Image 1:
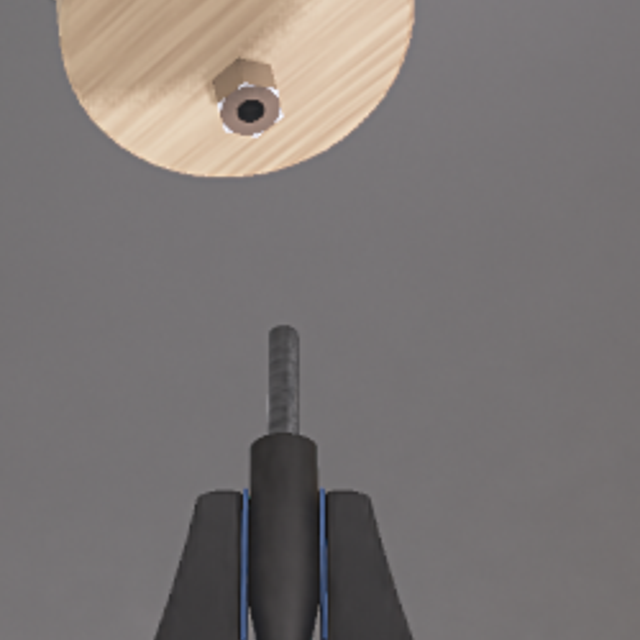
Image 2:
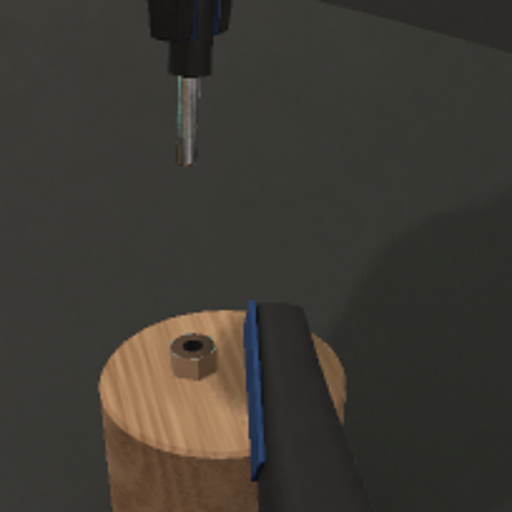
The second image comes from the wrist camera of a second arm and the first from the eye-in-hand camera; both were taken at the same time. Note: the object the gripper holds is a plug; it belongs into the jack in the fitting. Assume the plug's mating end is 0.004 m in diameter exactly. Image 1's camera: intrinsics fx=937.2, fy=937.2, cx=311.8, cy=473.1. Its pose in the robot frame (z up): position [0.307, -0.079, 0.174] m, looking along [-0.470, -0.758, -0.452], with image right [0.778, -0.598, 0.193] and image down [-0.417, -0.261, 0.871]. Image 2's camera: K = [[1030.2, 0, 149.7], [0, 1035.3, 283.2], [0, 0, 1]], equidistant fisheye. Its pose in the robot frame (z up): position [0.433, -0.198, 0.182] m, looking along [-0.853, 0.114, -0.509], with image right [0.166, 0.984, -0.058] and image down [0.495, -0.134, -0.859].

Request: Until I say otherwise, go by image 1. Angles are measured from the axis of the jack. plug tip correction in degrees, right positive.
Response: -10
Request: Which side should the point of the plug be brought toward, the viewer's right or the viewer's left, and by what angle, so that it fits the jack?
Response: The viewer's left, 10°
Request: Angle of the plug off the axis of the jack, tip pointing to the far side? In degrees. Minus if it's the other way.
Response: 1
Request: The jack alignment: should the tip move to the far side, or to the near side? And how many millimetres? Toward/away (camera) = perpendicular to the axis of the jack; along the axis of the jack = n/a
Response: Near side, 1 mm
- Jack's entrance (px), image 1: x=250, y=110
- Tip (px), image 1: x=283, y=331
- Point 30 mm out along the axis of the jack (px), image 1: x=286, y=263
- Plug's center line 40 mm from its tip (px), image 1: x=283, y=620
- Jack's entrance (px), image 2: x=192, y=345
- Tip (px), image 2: x=185, y=164
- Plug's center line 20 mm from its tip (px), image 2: x=189, y=62
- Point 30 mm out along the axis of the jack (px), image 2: x=187, y=218
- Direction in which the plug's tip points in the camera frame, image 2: [-0.03, 0.93, 0.37]
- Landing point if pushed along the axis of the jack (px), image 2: x=193, y=339
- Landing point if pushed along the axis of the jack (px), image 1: x=236, y=118
